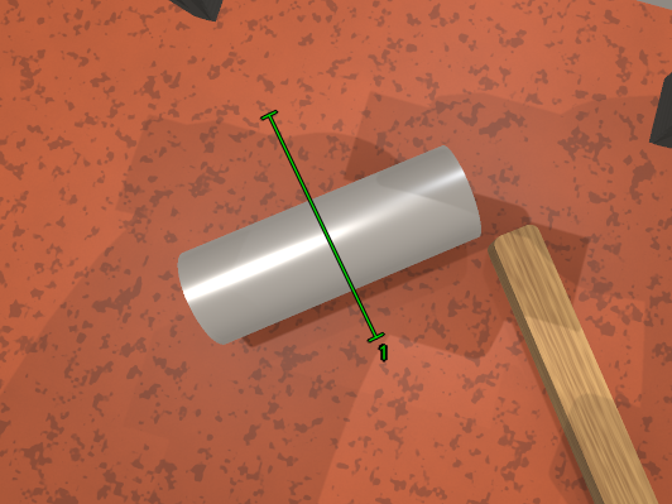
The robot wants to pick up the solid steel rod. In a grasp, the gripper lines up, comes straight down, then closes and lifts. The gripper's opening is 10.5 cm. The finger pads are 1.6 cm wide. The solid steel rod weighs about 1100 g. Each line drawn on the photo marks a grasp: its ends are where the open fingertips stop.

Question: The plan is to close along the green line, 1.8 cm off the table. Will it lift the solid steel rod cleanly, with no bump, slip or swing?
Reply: Yes
